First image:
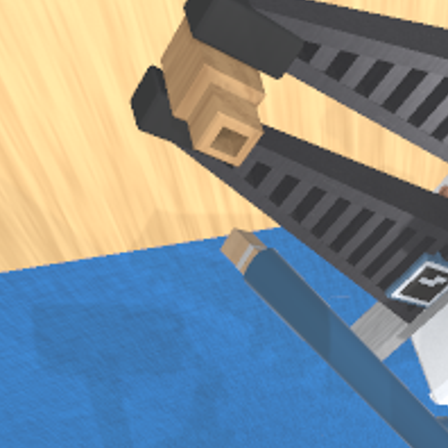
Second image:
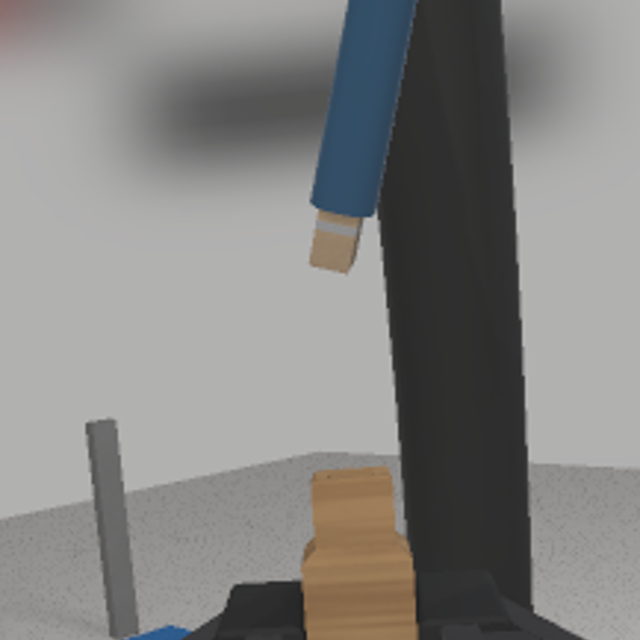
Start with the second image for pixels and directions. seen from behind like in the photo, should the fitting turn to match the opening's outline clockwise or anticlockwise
anticlockwise
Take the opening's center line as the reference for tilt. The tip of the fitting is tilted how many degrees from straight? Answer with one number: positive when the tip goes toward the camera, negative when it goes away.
-23°
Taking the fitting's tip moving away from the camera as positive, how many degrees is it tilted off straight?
23°
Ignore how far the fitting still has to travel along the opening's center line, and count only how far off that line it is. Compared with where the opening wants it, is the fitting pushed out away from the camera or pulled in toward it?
Pushed out
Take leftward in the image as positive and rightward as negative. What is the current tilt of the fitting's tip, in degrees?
14°
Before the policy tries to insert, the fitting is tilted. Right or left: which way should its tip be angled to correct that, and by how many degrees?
Right, 14 degrees
